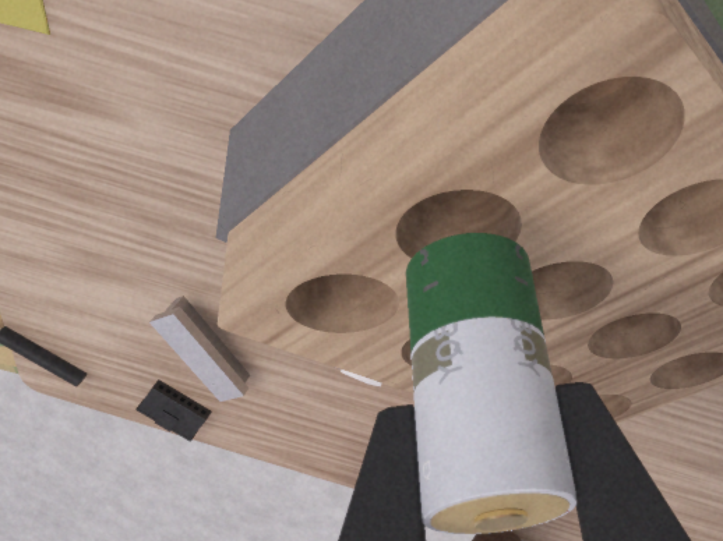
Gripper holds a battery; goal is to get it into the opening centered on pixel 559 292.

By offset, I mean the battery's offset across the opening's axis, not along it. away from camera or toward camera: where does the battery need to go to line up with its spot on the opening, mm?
away from camera, 39.1 mm

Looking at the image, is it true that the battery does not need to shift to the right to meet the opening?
No
